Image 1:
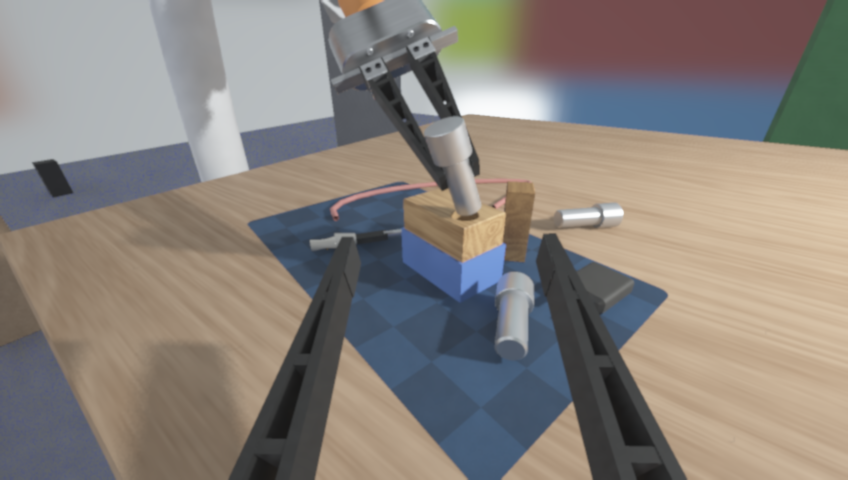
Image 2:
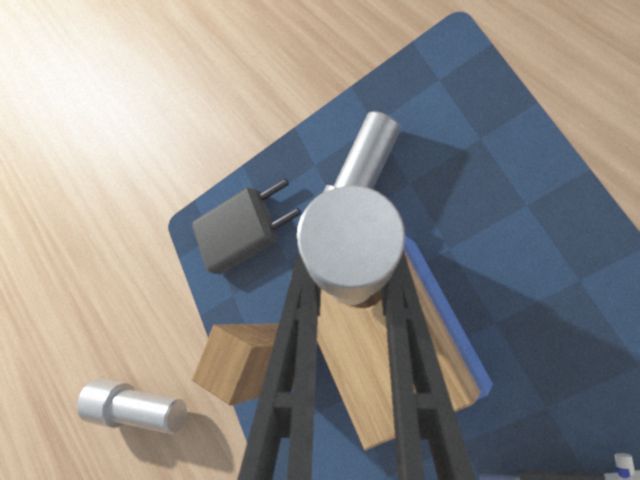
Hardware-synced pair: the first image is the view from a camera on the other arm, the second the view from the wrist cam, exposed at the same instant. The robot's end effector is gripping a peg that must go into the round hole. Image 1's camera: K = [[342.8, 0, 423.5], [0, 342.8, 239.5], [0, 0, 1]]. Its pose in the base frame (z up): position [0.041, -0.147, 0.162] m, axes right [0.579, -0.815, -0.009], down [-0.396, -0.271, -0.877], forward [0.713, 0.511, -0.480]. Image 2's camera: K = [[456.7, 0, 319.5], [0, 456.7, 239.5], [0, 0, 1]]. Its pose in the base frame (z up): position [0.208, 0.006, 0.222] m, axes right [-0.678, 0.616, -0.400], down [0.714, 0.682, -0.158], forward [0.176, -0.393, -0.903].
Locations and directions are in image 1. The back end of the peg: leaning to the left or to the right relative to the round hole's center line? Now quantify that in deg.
left, 16.9°

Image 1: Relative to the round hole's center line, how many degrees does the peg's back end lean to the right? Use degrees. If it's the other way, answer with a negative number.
-16.9

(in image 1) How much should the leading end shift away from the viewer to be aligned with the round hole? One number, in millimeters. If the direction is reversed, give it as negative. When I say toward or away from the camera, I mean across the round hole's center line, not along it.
-0.5

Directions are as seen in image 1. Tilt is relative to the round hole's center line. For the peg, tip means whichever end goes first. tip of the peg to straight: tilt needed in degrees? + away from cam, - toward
-11.9°

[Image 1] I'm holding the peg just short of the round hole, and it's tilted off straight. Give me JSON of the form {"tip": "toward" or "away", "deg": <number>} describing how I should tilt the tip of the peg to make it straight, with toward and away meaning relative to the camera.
{"tip": "toward", "deg": 11.9}

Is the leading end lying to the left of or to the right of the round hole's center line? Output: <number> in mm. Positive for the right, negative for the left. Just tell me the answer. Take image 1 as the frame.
+2.7

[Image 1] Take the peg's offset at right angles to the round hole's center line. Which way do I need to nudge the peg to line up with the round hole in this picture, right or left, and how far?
Left, 2.7 mm
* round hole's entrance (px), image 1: x=464, y=214
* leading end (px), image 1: x=468, y=209
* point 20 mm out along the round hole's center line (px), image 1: x=466, y=188
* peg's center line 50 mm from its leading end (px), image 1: x=449, y=145
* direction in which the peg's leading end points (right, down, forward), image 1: [0.32, 0.74, 0.59]
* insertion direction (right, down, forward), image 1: [0.01, 0.88, 0.48]
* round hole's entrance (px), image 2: x=361, y=282
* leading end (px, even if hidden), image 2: x=350, y=280
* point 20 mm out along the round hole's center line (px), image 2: x=342, y=277
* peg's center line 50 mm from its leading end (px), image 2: x=350, y=247
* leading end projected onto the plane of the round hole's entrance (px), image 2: x=354, y=281
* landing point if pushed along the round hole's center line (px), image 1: x=468, y=214

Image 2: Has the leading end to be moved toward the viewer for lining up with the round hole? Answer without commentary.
yes

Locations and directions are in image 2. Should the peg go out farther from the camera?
No
